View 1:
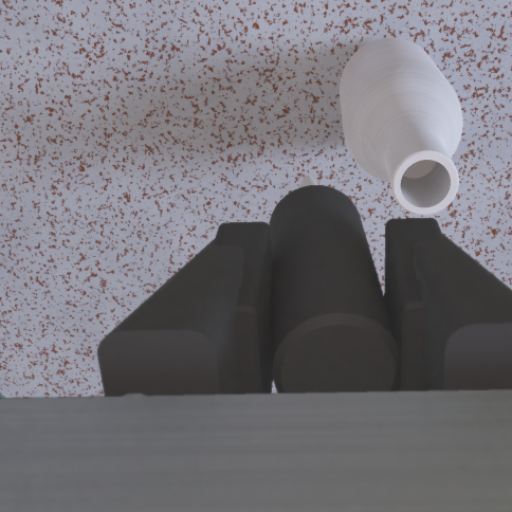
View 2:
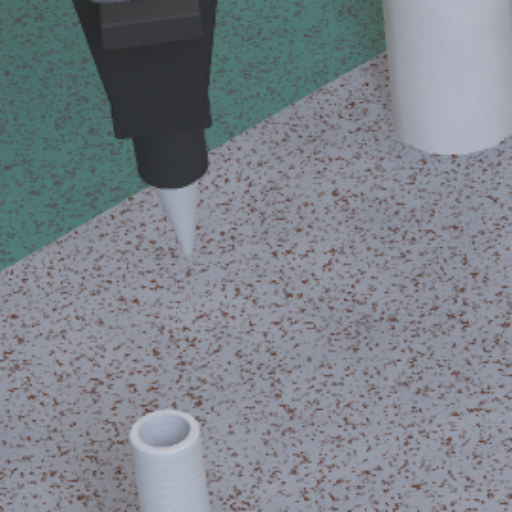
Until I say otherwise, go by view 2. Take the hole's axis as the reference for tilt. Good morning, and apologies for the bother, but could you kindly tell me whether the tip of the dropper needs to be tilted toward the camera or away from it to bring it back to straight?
Toward
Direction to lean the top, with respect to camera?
Away from the camera.
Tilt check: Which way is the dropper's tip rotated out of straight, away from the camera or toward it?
The tip is rotated 4° away from the camera.
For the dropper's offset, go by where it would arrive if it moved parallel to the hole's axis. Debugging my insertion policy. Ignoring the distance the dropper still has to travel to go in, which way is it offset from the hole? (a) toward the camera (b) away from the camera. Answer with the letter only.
b
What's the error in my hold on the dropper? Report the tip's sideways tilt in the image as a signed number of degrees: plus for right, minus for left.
2°
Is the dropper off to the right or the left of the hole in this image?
The right
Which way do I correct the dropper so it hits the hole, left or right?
left
